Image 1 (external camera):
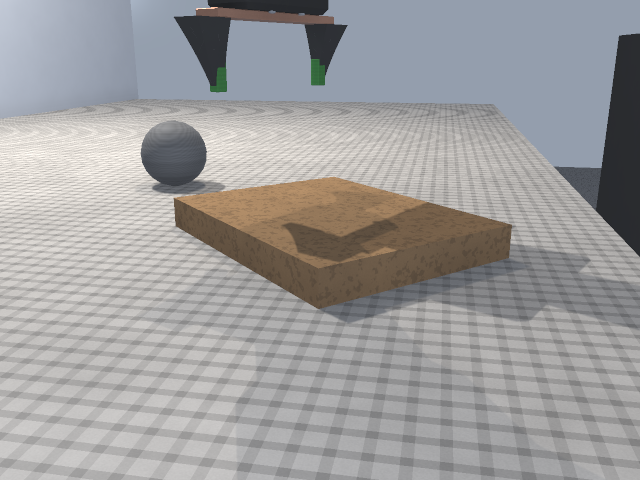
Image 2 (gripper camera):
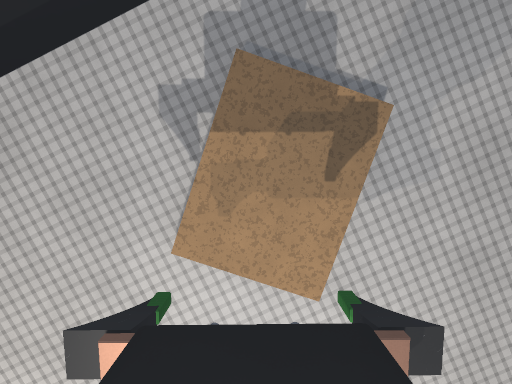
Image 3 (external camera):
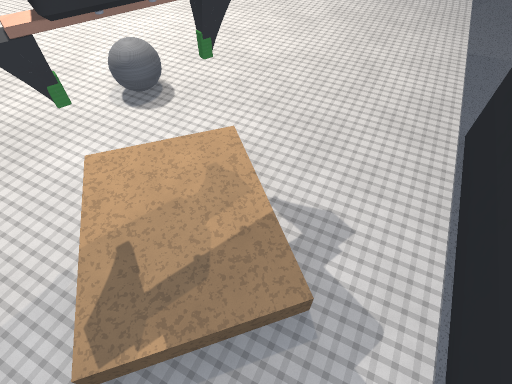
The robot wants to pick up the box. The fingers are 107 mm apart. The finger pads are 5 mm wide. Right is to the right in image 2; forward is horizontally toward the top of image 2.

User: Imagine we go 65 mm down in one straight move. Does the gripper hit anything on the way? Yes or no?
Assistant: No
